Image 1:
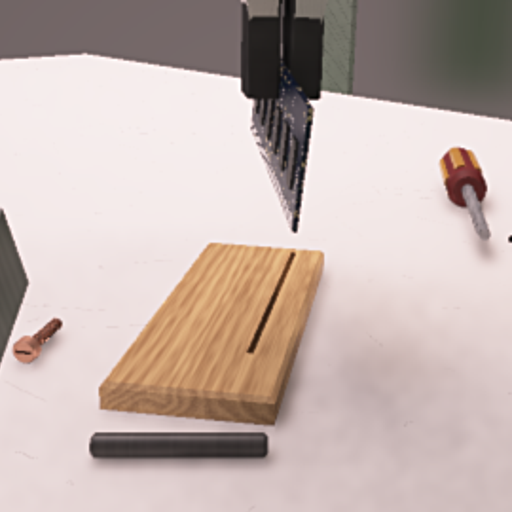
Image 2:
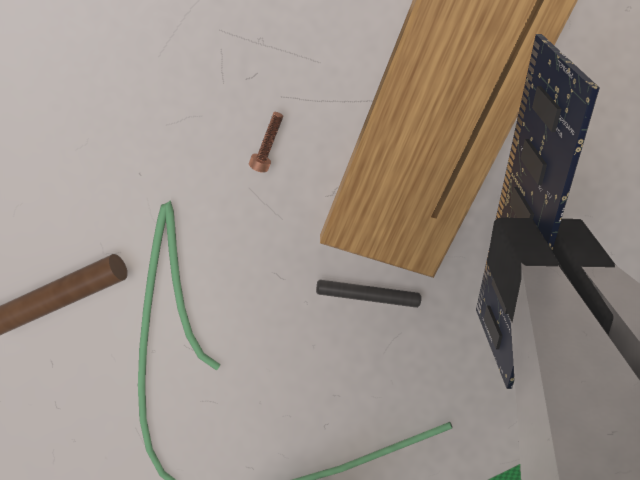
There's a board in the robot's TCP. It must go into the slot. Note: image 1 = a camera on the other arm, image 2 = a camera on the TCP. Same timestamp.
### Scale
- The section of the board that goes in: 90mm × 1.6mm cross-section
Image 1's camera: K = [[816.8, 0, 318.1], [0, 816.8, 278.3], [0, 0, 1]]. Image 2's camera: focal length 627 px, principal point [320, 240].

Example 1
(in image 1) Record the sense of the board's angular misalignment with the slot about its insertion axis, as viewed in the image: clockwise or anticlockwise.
anticlockwise

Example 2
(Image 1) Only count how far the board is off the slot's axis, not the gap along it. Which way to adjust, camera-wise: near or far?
Far.

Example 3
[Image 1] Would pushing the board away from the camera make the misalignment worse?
No

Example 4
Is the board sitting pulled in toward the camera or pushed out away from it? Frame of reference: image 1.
Pulled in toward the camera, 11.0 mm.

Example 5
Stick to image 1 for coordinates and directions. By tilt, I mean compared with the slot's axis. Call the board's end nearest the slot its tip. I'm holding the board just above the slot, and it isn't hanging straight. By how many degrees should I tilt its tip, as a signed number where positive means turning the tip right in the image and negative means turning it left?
5°

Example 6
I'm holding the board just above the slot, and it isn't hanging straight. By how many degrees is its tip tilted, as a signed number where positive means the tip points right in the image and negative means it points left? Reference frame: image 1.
-5°

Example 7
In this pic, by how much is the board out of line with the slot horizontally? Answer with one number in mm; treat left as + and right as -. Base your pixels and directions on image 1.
+2.4 mm

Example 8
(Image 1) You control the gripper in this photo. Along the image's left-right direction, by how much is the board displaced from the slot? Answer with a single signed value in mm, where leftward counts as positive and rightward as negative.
+2.4 mm

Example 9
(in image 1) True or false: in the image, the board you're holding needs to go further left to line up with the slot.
False

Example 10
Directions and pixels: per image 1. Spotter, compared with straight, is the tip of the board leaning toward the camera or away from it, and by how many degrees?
Away from the camera, 6°

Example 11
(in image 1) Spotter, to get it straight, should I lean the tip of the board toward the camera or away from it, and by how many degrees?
Toward the camera, 6°

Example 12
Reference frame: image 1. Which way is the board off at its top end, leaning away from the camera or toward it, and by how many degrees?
Toward the camera, 6°
